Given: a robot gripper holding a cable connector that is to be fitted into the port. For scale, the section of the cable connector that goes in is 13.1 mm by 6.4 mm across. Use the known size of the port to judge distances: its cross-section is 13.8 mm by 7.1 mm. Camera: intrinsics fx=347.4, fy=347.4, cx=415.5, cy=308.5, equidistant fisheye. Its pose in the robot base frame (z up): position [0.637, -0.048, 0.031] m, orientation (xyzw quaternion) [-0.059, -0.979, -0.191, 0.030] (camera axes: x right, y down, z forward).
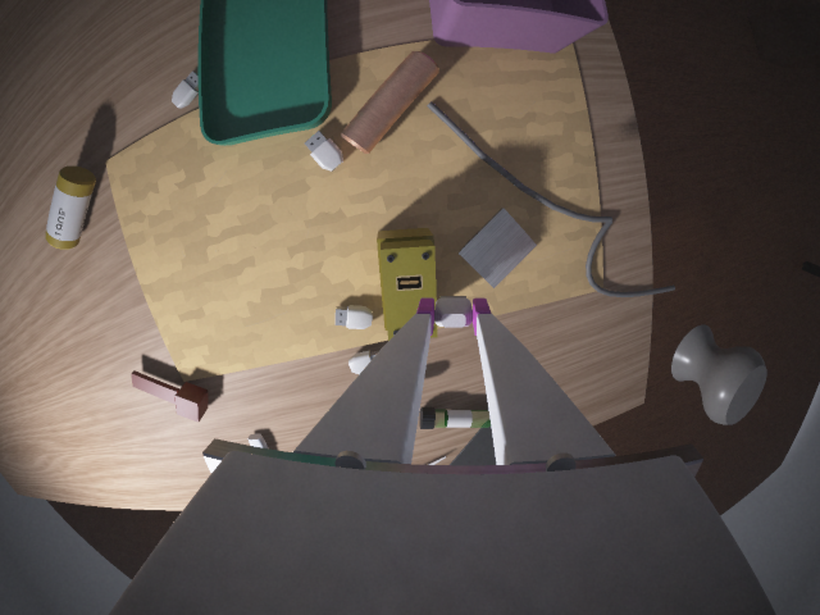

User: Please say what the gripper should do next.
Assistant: Swing the cable connector's rear end 8° to the right and 7° further from the camera, pivoting on its tip. Shift the cable connector 19 mm to the left and 8 mm nearer to the camera. Then push it straight in.

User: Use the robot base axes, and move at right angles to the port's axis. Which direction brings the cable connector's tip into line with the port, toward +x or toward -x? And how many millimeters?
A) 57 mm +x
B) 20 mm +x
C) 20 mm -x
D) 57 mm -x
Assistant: B

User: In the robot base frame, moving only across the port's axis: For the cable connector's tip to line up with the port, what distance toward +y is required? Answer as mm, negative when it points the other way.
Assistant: -3

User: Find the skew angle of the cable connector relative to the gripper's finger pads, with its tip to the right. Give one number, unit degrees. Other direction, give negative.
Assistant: 0

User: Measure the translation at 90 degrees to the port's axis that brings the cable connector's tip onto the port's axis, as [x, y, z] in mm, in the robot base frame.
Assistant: [20.1, -3.1, 0.0]

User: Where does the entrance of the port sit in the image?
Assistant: (409, 282)

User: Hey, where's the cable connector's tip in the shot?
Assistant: (453, 302)

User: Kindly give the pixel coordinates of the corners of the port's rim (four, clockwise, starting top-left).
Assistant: (397, 277), (420, 276), (421, 287), (398, 289)

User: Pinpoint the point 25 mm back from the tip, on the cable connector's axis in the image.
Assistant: (453, 318)

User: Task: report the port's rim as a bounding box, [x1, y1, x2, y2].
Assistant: [397, 276, 421, 289]

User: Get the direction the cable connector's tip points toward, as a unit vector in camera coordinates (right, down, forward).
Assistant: [0.10, -0.31, 0.95]

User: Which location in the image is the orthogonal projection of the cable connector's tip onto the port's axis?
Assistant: (413, 301)

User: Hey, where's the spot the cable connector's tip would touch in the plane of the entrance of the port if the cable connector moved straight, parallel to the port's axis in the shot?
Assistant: (443, 283)
